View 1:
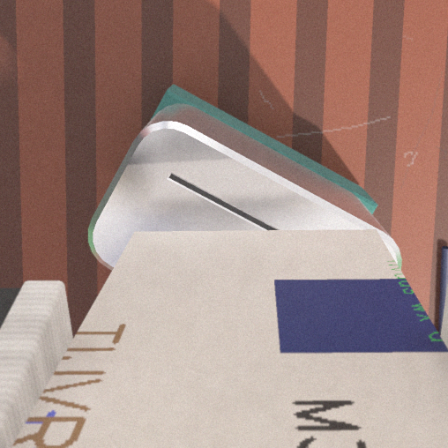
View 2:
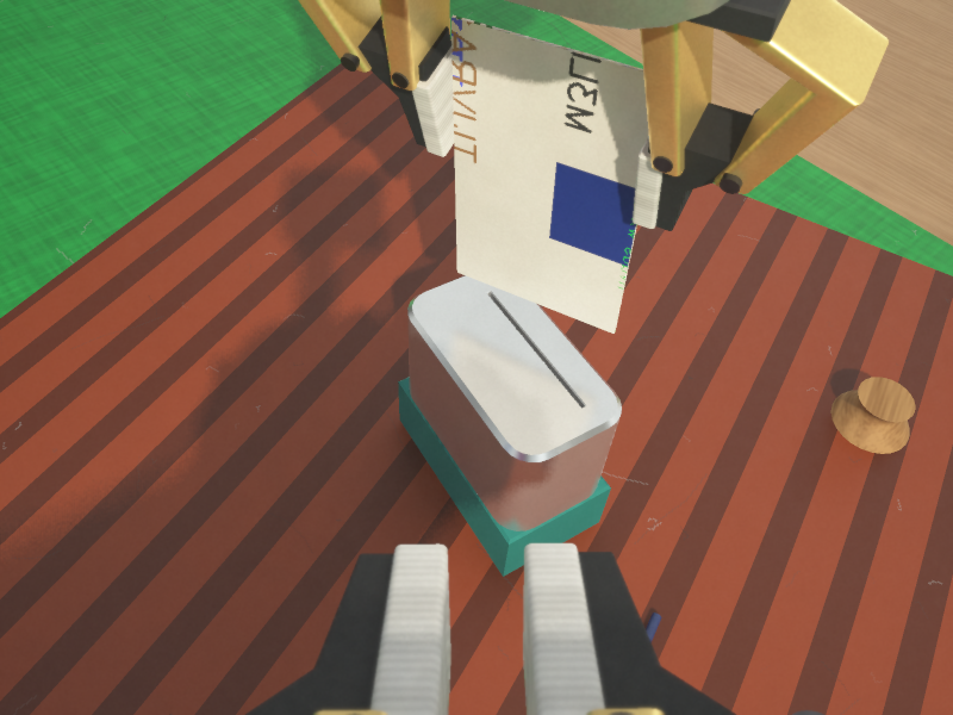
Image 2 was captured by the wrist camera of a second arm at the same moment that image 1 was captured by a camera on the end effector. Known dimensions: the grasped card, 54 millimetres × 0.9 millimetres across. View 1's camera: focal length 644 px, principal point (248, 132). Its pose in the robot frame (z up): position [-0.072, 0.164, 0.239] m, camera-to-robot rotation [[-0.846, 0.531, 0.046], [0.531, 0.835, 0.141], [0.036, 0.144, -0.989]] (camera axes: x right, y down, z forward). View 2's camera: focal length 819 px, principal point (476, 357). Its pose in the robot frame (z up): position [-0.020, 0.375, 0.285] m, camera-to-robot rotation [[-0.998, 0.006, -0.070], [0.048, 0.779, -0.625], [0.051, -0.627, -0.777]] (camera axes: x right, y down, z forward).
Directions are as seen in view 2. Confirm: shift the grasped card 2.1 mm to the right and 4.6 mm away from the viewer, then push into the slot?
Not yet. That move goes the wrong way. Swing the grasped card's tail end 3° to the right, pivoting on its tip. Twist it 30° clockwise, as seen from its tail end. Shift the grasped card 2.1 mm to the right and 4.6 mm toward the viewer. Then slide it straight in.
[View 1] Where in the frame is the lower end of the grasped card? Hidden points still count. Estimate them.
(255, 232)
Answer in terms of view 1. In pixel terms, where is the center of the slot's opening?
(266, 227)
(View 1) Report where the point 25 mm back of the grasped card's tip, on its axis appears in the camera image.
(255, 275)
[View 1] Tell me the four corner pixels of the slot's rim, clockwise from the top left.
(174, 175), (357, 273), (355, 277), (172, 180)
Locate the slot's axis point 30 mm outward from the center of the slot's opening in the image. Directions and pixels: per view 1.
(276, 270)
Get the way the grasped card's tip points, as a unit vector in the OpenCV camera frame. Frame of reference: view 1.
[0.01, -0.17, 0.99]
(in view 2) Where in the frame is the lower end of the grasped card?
(533, 301)
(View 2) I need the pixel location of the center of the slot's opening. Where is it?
(533, 346)
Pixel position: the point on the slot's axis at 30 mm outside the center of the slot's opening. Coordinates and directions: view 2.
(544, 280)
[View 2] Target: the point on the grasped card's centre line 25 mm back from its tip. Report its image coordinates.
(538, 242)
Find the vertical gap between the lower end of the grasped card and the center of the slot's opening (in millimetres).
15.6 mm
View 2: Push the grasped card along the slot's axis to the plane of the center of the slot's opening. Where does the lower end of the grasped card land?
(528, 334)
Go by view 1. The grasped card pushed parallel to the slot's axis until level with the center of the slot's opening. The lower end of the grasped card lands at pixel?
(252, 213)
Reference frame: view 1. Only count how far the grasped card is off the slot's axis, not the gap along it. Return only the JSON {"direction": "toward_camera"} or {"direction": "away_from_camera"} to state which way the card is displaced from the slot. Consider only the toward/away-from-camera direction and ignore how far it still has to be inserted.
{"direction": "toward_camera"}
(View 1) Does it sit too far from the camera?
No.
